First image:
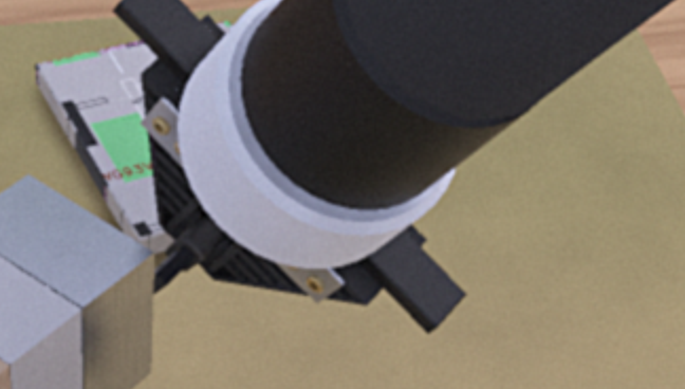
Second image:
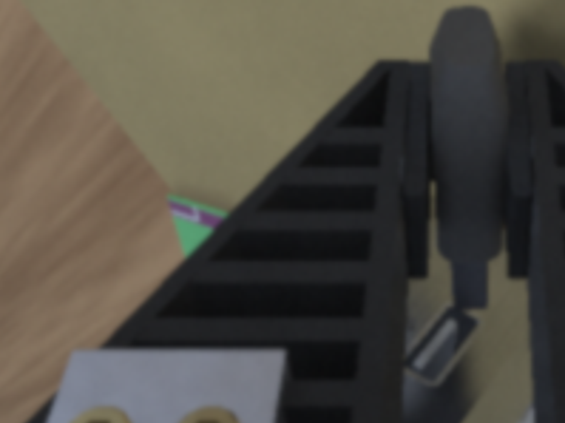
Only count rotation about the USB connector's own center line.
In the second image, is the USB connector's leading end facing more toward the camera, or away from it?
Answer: away

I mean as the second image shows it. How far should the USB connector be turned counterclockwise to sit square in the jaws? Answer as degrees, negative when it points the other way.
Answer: -3
